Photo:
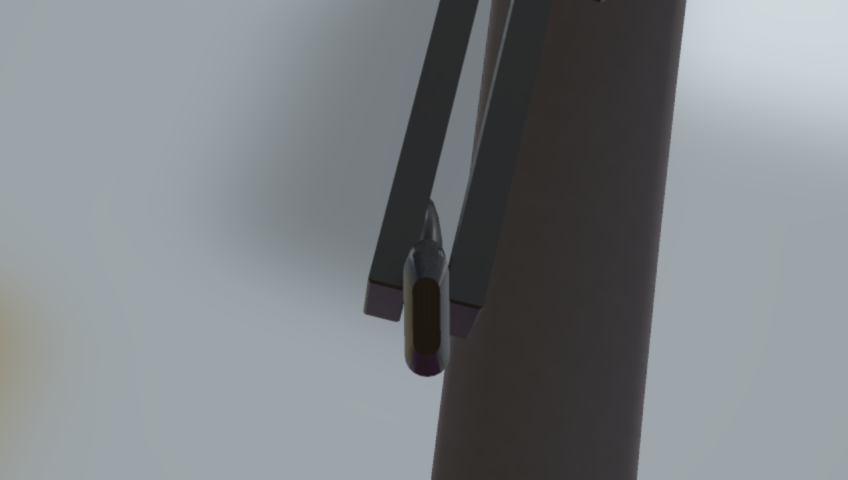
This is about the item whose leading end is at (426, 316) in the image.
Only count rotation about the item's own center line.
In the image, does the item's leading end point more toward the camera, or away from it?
toward
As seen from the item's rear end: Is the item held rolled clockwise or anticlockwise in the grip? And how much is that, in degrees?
clockwise, 15°
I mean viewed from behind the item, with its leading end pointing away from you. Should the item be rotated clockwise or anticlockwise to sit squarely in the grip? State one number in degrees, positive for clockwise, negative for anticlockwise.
-15
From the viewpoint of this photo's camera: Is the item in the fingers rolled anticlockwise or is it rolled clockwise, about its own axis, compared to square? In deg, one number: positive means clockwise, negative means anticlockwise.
-15
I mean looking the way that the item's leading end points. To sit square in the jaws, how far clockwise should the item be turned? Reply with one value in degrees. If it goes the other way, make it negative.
-15
